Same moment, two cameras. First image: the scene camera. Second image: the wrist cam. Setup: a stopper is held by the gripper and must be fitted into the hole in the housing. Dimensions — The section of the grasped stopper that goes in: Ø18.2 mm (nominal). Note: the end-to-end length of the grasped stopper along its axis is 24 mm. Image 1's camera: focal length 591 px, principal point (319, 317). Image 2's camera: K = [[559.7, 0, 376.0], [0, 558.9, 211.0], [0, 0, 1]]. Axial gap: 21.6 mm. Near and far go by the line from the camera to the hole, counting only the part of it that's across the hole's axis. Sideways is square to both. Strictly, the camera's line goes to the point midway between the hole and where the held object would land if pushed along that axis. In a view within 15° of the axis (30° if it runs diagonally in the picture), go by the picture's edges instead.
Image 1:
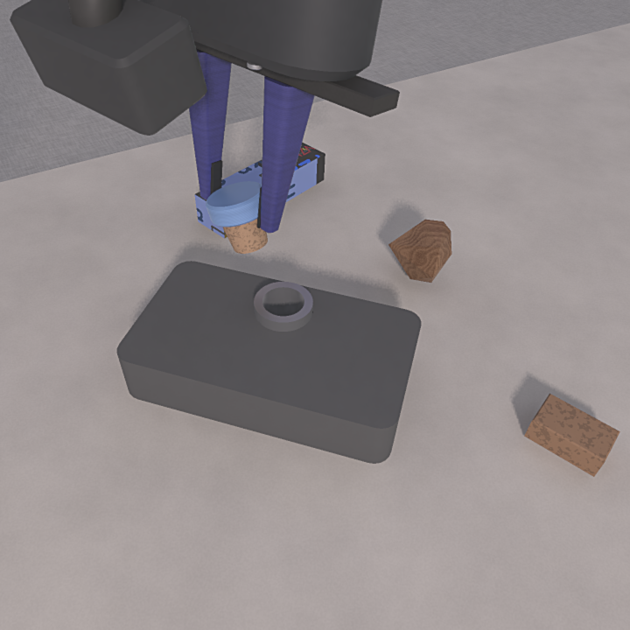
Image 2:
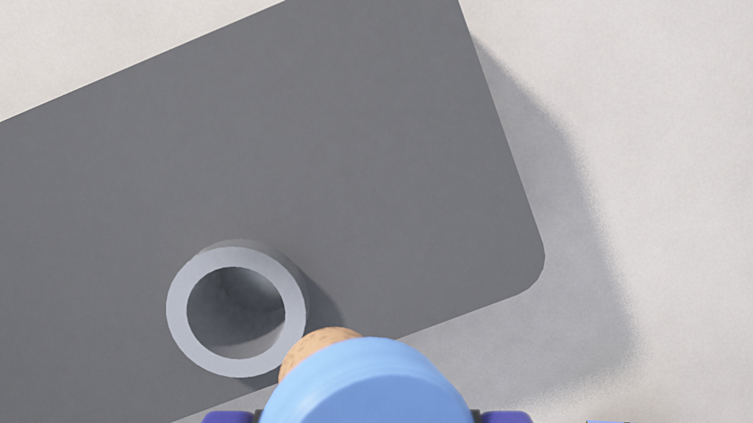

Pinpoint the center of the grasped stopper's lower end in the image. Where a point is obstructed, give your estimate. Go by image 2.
(329, 375)

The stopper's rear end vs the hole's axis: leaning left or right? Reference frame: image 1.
Left

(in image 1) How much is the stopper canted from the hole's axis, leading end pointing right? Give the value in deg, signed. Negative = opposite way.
14

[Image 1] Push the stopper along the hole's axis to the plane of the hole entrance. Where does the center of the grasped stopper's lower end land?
(252, 281)

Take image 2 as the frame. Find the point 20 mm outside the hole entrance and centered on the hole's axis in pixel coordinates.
(204, 364)

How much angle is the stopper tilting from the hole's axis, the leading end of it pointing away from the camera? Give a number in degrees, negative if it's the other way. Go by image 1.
-11

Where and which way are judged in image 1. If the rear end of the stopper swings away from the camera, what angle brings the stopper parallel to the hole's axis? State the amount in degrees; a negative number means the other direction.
-11

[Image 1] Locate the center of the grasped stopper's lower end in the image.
(250, 244)

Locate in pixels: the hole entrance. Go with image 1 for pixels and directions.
(283, 301)

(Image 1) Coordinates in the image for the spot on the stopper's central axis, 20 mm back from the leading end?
(237, 202)

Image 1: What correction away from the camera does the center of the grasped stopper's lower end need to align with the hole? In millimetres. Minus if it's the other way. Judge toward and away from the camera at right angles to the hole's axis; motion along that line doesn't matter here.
-14.0

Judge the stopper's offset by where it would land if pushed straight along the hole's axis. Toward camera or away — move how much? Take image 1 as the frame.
14.0 mm toward the camera.

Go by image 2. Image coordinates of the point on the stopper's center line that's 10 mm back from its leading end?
(346, 408)

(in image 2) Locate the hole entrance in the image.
(236, 313)

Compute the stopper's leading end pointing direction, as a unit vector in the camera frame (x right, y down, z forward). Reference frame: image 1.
[0.22, 0.80, 0.56]

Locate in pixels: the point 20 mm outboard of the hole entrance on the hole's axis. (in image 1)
(283, 267)

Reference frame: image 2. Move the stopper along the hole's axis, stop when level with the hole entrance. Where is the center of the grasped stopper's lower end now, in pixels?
(338, 318)
